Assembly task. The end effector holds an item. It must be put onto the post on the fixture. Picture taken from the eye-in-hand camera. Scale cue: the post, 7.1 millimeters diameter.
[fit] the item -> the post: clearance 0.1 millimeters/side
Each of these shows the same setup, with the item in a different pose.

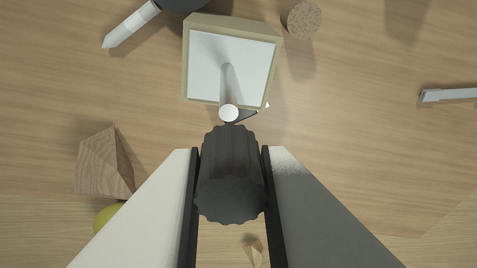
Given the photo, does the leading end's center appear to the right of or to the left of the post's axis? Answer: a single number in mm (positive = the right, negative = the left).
0.1
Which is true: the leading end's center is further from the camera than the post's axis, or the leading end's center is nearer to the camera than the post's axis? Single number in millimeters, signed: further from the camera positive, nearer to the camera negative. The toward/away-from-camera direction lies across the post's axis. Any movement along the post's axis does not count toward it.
0.0
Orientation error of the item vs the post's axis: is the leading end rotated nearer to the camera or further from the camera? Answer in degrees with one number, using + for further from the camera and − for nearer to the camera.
0

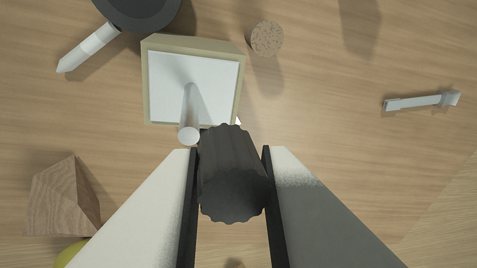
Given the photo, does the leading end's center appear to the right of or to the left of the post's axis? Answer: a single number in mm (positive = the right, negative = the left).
10.7
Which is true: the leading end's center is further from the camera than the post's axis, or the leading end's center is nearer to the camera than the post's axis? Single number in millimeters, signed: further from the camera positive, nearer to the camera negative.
-2.3
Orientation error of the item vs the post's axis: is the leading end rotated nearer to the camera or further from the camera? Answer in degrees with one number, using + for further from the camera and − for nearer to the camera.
0
